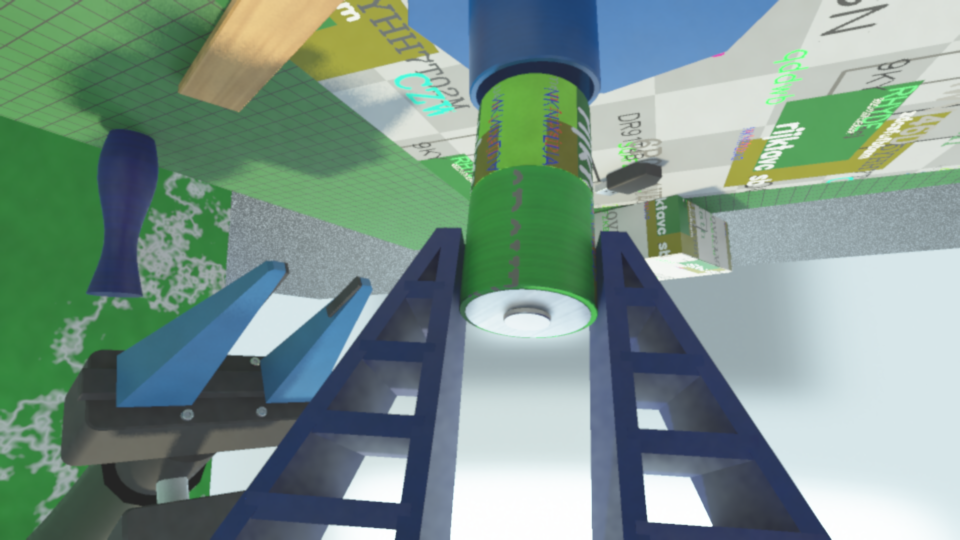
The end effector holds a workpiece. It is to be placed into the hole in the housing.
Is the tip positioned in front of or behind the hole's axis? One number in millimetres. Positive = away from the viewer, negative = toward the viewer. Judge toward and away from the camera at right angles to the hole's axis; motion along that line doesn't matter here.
0
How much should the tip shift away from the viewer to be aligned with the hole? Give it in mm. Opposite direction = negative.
0
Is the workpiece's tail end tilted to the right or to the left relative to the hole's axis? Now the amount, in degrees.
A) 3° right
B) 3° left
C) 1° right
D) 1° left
B
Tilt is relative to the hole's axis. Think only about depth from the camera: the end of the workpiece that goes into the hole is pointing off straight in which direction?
Away from the camera
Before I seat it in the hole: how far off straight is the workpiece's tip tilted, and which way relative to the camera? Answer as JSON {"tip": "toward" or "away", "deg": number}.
{"tip": "away", "deg": 18}
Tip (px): x=533, y=117
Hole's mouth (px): x=534, y=95
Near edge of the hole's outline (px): x=533, y=61
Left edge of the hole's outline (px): x=476, y=99
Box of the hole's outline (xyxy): [476, 61, 594, 122]
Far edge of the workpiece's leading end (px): x=534, y=154
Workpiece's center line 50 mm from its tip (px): x=527, y=316
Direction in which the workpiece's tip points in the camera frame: [0.07, -0.89, 0.45]
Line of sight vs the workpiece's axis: 45°
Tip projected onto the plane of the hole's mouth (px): x=532, y=96
